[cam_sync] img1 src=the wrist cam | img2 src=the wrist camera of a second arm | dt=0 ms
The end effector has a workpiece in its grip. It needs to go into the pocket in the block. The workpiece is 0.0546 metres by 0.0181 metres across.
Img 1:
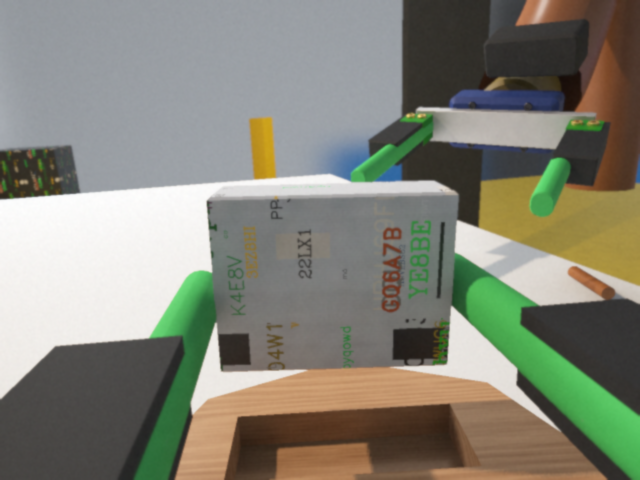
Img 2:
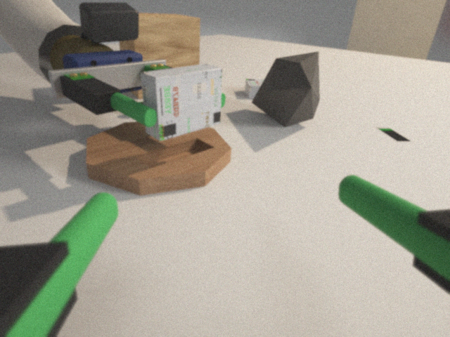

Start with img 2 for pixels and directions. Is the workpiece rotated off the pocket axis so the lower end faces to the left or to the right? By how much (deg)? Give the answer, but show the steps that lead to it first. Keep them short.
Lower end at (184, 128)
30 mm back along its center line: (183, 88)
If it were straight, that would be at (184, 88)
The difference has a component of 0.9 px to the left
At about 1.44 px/mm, that's 0.9 / 1.44 = 0.6 mm
Its upper end leans asin(0.6 / 30) = 1° that way, so its lower end points to the right
=> Right, 1°

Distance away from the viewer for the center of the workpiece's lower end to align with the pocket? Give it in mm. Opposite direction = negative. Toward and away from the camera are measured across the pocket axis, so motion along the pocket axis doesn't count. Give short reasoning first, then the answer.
Img 2: lower end at (184, 128), pocket at (176, 151)
Img 1: lower end at (332, 351), pocket at (348, 438)
Let g be the gap along the axis, d the offset away from img 2's camera, and s the offset to the right in img 2
s ≈ 6.7 mm
In img 2 it looks 17.1 mm out along the axis: 0.9 g + 0.43 d - 0.01 s = 17.1
In img 1 it looks 20.8 mm out along the axis: 0.77 g - 0.55 d + 0.33 s = 20.8
Solving: g = 21.1 mm, d = -4.3 mm
=> 4.3

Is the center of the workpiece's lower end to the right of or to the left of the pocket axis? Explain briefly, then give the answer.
Lower end at (184, 128), pocket at (176, 151)
Gap along the axis ≈ 21.1 mm
Pushed straight in, it lands at (185, 154)
Its miss has a component of 8.6 px to the right
Scale that way ≈ 1.29 px/mm
Offset = 8.6 / 1.29 = 6.7 mm
=> Right

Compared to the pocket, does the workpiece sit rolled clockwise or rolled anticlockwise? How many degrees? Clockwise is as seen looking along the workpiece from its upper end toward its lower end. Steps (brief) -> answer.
Across its lower end, its midline runs from (153, 137) to (212, 120)
Matched to the pocket, that would run from (153, 137) to (212, 120)
So it's rolled about 0°
=> 0°

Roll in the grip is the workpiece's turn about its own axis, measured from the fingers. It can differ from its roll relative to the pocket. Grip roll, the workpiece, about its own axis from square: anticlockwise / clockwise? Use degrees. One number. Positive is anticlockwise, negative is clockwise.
-4
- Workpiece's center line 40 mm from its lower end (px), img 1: (330, 199)
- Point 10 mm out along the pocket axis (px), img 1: (347, 405)
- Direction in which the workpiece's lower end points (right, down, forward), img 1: [0.02, 0.96, 0.27]
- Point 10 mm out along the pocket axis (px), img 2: (176, 139)
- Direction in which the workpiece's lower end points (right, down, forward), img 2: [-0.04, 0.87, 0.49]
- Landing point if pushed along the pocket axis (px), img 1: (335, 420)
